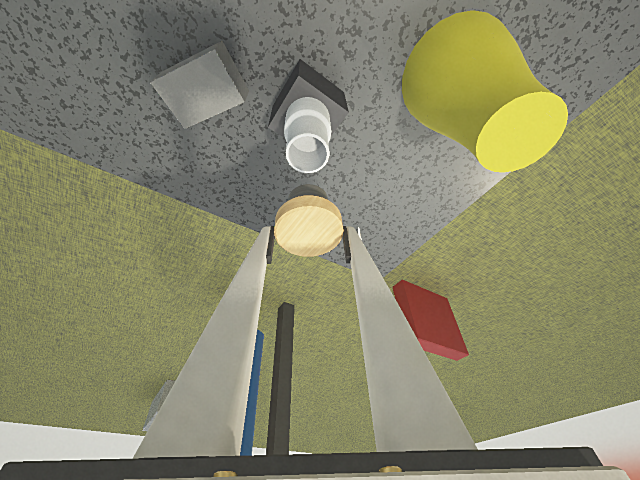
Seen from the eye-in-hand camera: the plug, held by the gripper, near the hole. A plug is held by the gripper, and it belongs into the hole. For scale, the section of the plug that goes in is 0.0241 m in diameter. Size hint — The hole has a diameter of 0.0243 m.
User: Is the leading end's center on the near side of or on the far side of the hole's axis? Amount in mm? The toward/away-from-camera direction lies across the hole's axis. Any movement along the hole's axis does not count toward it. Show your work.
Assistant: Leading end at (308, 201), hole at (307, 154)
Gap along the axis ≈ 40.1 mm
Pushed straight in, it lands at (308, 162)
Its miss has a component of 8.4 px to the far side
Scale that way ≈ 1.41 px/mm
Offset = 8.4 / 1.41 = 6.0 mm
Answer: 6.0 mm to the far side
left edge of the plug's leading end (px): (288, 201)
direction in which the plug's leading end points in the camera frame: [-0.04, -0.70, 0.71]
